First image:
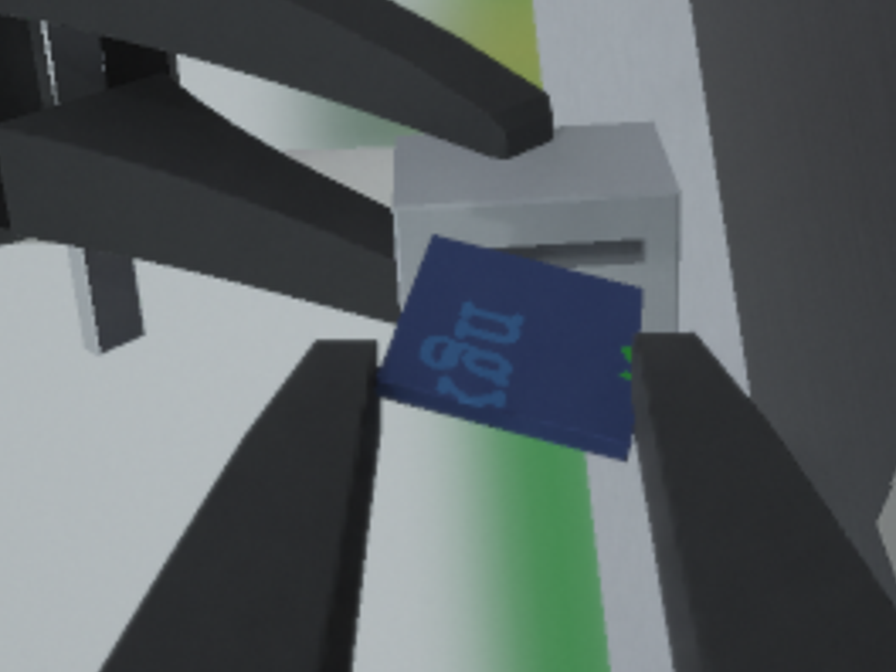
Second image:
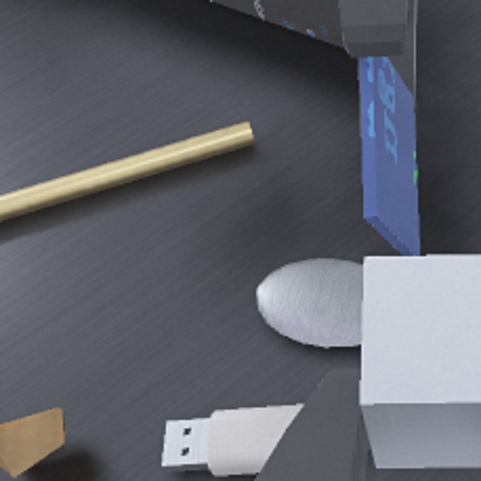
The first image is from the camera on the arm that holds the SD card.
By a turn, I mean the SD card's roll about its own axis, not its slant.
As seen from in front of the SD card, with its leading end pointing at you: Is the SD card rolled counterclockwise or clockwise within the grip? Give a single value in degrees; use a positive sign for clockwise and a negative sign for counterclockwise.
-14

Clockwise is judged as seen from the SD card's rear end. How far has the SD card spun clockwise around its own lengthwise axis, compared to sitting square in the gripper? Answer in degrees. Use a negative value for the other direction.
14

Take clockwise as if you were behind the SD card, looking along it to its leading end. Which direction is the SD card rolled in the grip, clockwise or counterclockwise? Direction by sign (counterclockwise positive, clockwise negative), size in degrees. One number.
-14
